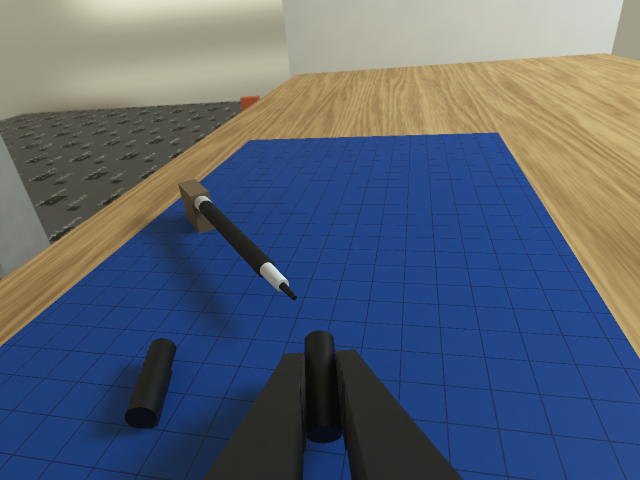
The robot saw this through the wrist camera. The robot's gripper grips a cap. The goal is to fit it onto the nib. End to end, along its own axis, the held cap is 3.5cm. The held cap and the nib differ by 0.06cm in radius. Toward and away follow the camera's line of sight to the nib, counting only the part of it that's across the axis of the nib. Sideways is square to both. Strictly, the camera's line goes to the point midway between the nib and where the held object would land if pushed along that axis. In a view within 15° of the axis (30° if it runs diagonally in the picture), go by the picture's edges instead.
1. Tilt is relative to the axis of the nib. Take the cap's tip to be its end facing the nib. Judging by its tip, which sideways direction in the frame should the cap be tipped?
Left
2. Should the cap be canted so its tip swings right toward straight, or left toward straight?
Left
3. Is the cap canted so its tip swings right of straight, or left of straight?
Right
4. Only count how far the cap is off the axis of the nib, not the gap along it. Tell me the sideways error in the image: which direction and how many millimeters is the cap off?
Left, 4.0 mm
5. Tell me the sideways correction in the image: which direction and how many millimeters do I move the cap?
Right, 4.0 mm
